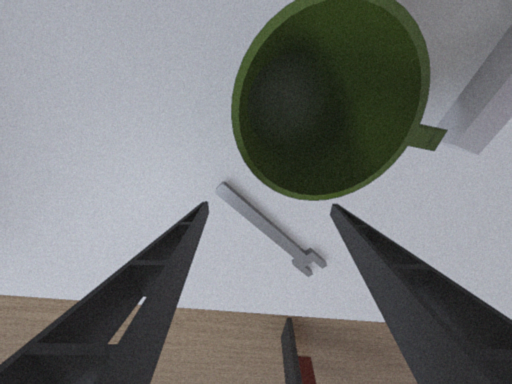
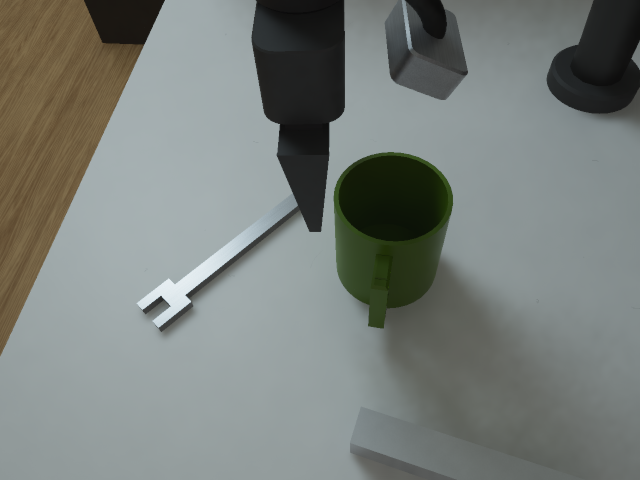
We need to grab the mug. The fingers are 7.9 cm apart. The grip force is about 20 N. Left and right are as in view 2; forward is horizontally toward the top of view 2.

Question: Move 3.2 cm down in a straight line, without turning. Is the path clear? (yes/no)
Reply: yes
